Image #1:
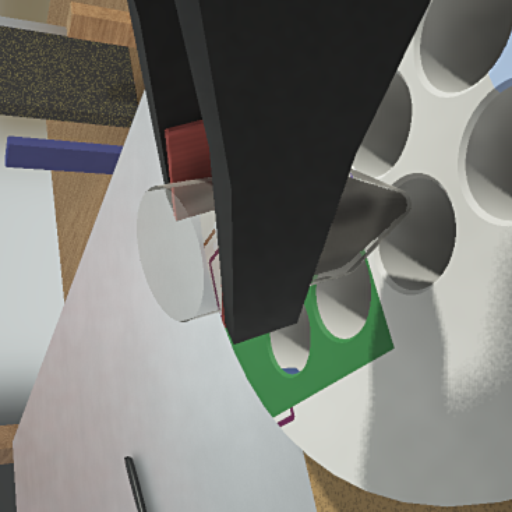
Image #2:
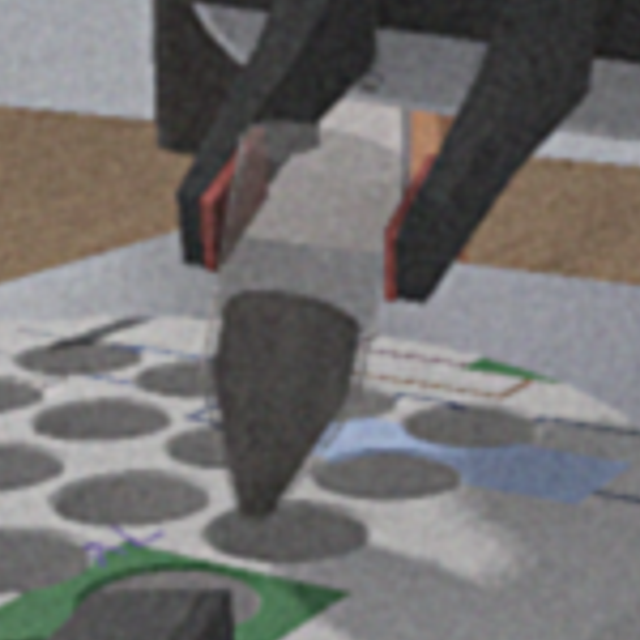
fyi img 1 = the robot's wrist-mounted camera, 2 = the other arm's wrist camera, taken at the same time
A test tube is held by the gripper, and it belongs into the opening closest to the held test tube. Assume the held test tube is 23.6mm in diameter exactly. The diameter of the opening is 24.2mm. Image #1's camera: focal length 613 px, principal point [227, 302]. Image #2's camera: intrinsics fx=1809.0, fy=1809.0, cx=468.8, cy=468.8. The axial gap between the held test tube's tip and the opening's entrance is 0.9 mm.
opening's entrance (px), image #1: [410, 234]
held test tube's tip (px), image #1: [400, 203]
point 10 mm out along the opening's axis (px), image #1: [372, 233]
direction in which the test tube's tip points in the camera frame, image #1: [0.83, -0.24, 0.50]
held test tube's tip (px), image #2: [253, 514]
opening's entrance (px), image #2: [289, 530]
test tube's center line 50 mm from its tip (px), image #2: [316, 203]
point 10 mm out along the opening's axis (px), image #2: [288, 467]
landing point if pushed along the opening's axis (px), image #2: [253, 519]
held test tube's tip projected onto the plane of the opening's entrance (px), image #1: [403, 203]

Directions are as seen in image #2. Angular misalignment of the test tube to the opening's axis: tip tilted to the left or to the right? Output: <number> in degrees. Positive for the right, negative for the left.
-12

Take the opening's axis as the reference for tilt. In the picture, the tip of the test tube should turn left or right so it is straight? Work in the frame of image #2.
right

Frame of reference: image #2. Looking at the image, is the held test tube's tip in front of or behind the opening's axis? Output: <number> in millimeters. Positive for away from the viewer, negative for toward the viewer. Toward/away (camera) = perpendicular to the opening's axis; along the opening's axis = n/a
5.0

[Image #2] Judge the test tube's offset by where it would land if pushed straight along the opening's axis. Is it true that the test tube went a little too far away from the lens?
Yes

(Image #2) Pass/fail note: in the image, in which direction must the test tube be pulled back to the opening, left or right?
Right

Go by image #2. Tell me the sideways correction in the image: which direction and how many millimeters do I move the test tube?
Right, 5.3 mm

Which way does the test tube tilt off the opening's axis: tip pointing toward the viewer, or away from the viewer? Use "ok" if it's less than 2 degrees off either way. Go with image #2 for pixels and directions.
away

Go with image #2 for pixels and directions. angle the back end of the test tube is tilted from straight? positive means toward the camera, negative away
+8°

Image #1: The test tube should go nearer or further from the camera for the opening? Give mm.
Nearer, 3.0 mm.
